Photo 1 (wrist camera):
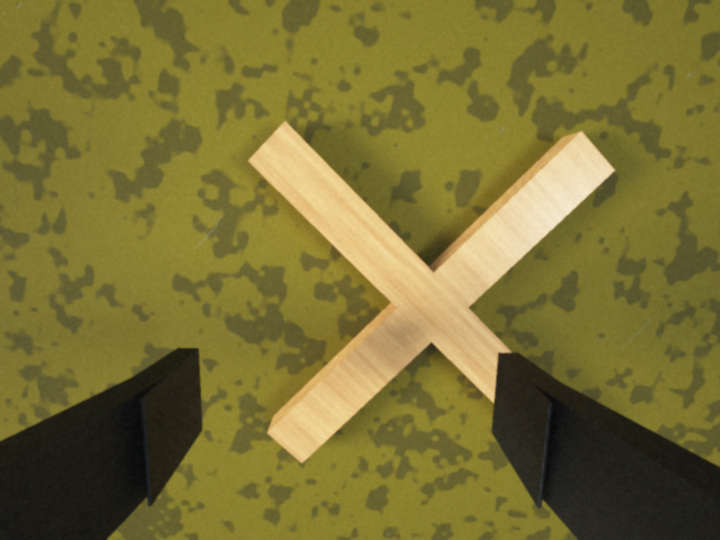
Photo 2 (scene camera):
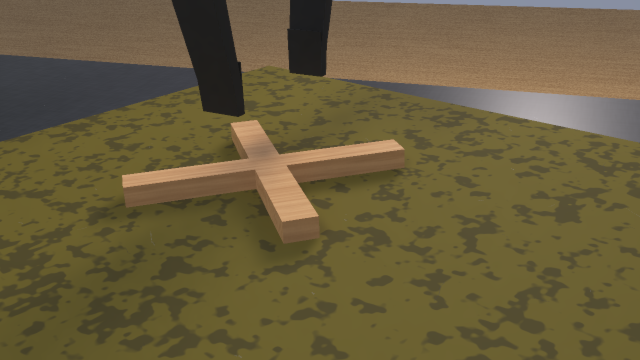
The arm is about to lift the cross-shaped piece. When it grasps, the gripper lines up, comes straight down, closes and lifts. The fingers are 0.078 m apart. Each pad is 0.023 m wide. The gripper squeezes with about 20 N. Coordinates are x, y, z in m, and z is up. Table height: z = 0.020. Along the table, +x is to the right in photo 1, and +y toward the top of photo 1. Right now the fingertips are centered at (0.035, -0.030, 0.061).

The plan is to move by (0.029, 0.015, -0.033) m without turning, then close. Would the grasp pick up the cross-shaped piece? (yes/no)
yes
